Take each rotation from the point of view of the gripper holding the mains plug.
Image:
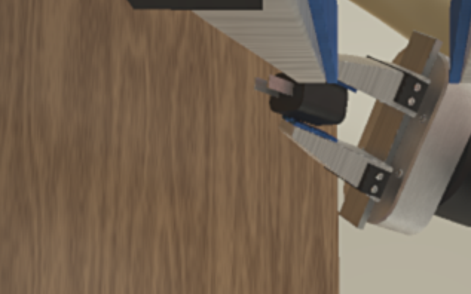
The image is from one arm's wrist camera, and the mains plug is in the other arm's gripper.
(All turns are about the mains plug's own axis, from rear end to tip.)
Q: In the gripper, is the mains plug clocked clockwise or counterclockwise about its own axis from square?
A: clockwise
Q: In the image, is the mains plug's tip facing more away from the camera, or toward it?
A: toward
